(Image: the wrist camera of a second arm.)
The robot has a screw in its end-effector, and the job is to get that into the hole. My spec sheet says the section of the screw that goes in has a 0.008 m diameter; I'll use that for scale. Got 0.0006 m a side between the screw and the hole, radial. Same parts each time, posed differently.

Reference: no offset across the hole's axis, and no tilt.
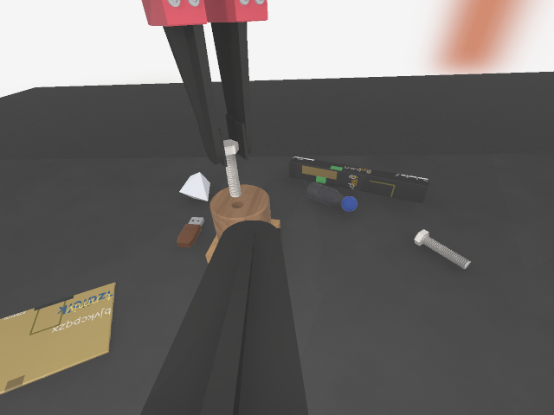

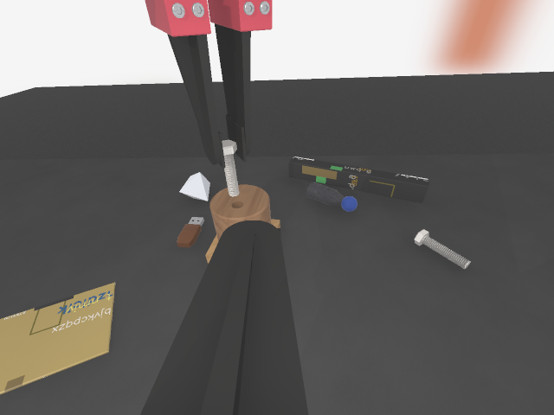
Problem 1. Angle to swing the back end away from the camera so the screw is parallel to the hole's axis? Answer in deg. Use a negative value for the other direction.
0
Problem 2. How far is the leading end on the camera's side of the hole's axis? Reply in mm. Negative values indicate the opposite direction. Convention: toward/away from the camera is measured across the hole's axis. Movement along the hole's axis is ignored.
-3.7
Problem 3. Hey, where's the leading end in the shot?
(234, 193)
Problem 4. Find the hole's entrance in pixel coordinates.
(237, 204)
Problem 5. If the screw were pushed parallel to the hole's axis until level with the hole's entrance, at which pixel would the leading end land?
(235, 202)
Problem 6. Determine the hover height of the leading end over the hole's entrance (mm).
8.0 mm

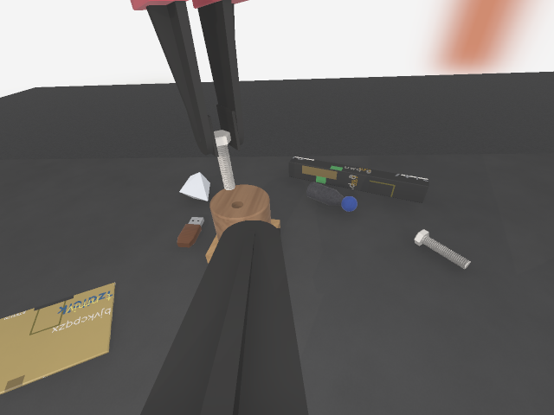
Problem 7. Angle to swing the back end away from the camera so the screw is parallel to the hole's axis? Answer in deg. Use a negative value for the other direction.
+1
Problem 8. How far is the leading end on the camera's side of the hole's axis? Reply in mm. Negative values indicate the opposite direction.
+0.9
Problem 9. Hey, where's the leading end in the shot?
(229, 187)
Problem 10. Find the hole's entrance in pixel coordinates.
(237, 204)
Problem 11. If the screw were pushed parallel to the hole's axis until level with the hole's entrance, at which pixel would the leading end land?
(233, 206)
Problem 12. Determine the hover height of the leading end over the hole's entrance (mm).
16.9 mm

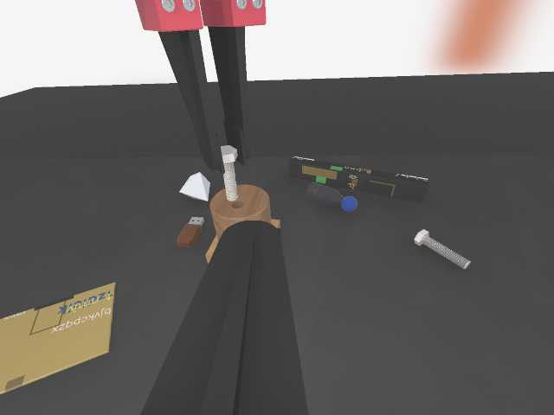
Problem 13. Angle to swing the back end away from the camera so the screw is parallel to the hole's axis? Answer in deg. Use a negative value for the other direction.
+7
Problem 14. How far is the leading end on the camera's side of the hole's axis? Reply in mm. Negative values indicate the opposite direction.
+1.3
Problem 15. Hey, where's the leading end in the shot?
(232, 197)
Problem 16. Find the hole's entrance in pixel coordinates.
(237, 204)
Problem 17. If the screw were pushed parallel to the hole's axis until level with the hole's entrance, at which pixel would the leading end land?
(233, 206)
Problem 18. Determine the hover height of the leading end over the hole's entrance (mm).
8.1 mm
